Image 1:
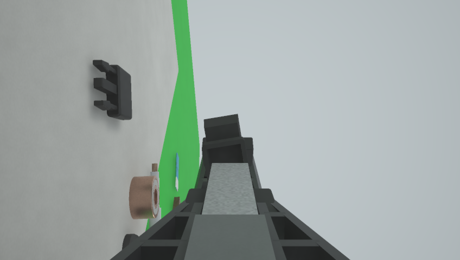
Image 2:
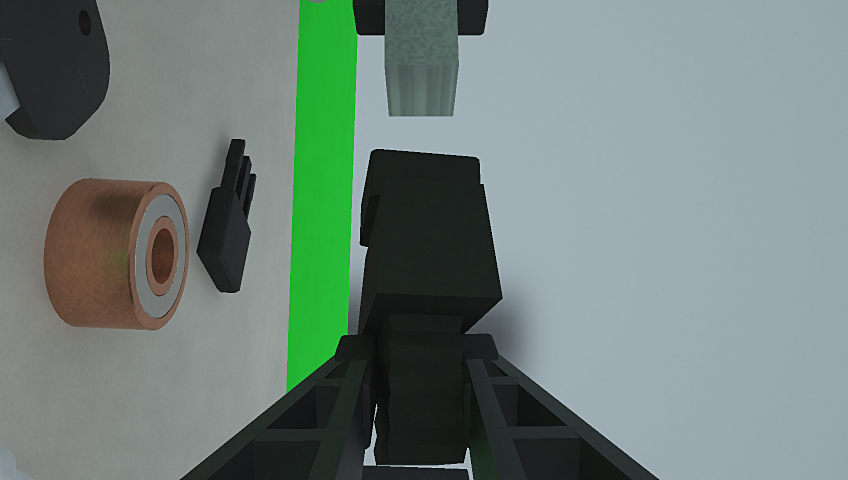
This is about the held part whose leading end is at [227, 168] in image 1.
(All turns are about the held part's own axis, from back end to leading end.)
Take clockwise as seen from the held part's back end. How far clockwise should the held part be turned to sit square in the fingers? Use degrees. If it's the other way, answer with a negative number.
-9
